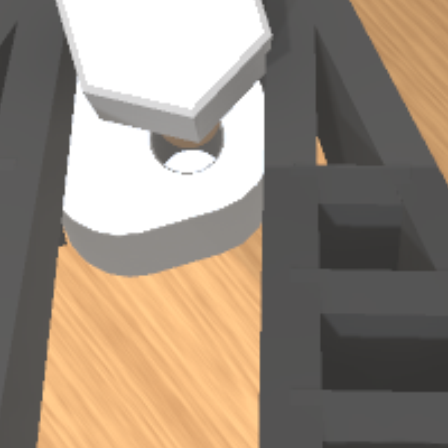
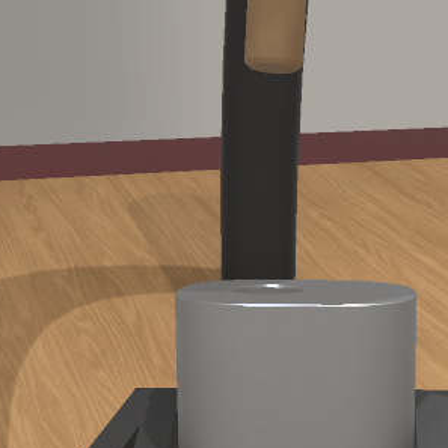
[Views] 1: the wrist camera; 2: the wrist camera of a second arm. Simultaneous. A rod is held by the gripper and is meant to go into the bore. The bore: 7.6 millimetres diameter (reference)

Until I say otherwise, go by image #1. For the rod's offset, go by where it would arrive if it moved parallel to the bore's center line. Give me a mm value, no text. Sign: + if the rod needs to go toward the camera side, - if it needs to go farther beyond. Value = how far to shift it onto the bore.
-4.7

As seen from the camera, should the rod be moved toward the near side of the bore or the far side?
far

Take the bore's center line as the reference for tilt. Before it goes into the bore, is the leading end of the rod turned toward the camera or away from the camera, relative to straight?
away
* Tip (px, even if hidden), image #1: (188, 116)
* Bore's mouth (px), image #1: (186, 137)
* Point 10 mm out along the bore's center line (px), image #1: (183, 109)
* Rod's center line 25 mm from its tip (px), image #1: (179, 80)
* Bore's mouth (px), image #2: (267, 289)
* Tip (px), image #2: (273, 68)
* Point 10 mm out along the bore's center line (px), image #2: (266, 193)
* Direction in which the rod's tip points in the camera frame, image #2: [-0.06, 1.00, 0.05]
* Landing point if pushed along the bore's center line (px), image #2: (274, 283)
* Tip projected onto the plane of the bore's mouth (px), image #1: (195, 179)

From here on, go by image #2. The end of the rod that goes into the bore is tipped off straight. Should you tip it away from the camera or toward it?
away
